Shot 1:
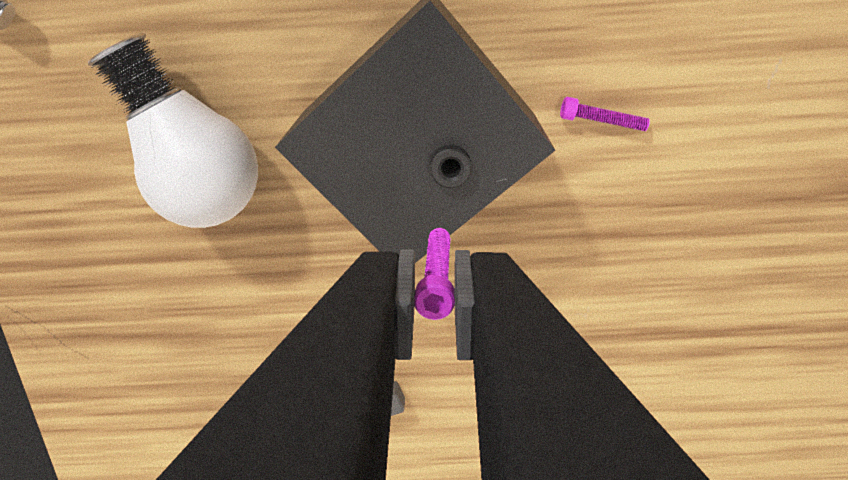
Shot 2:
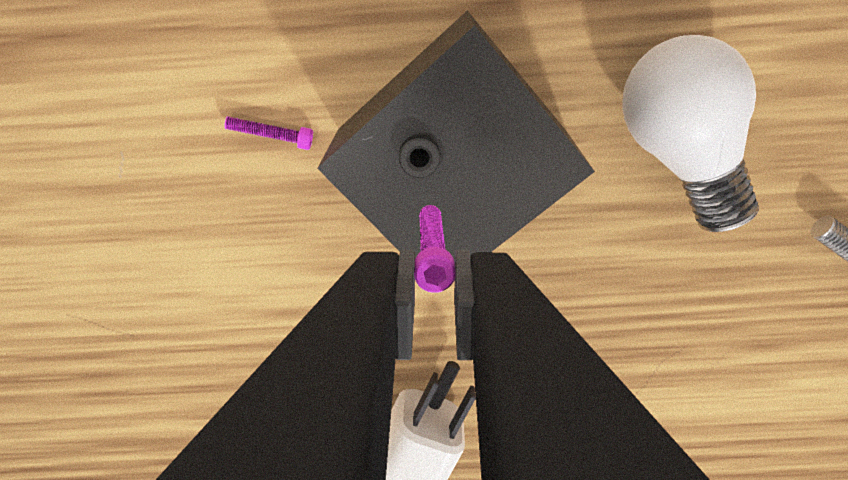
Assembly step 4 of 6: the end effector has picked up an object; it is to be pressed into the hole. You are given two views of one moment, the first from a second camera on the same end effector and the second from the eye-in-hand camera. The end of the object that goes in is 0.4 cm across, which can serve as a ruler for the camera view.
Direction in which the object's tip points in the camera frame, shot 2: [-0.02, -0.40, 0.91]
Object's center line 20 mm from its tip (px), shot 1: (435, 288)
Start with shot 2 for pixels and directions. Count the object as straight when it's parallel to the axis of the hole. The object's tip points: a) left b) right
a
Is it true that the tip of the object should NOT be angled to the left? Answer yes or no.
yes
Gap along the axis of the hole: 0.038 m
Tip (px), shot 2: (430, 214)
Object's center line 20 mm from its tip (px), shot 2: (434, 261)
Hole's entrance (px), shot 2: (419, 158)
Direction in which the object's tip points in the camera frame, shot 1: [0.06, -0.41, 0.91]
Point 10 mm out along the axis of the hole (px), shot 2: (418, 172)
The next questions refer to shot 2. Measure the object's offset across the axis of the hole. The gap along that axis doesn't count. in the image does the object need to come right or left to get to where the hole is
left
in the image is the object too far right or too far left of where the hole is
too far right
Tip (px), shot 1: (439, 237)
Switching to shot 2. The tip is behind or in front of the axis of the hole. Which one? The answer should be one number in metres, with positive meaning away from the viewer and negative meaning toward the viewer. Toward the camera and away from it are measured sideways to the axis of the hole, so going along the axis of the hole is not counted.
-0.001
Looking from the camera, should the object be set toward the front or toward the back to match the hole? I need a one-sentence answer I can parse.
It should be set toward the back.
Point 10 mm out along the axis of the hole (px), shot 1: (451, 183)
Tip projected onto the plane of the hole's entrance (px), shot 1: (438, 173)
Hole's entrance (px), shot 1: (451, 169)
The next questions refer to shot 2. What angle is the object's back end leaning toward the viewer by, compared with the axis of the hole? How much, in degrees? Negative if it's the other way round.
0
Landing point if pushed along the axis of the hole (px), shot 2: (431, 154)
